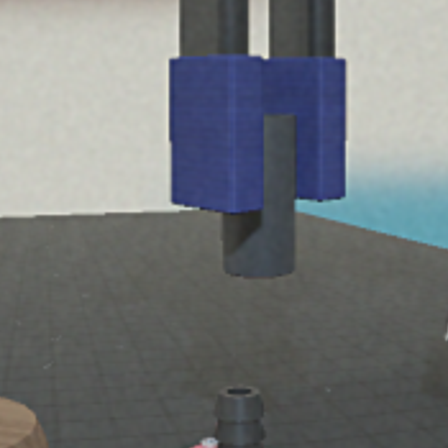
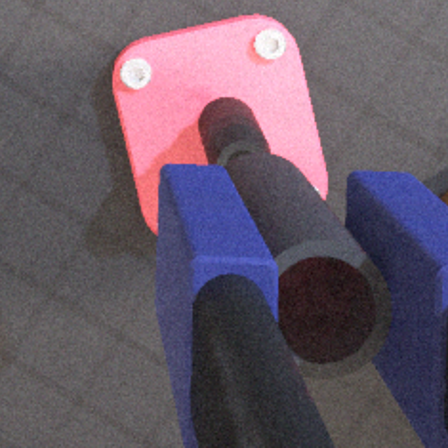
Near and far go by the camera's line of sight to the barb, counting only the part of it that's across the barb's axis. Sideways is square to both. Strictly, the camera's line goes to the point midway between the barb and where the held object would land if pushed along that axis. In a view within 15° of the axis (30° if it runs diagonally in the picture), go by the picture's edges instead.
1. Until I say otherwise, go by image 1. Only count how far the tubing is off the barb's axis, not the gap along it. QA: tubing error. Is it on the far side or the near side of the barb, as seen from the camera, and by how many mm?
Near side, 3 mm
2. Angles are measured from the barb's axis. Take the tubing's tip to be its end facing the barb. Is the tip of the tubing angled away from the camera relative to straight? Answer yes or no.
yes
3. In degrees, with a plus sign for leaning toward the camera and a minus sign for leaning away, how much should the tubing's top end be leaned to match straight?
-4°
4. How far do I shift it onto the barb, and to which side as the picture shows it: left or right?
5 mm to the left
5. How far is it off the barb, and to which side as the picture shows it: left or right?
5 mm to the right
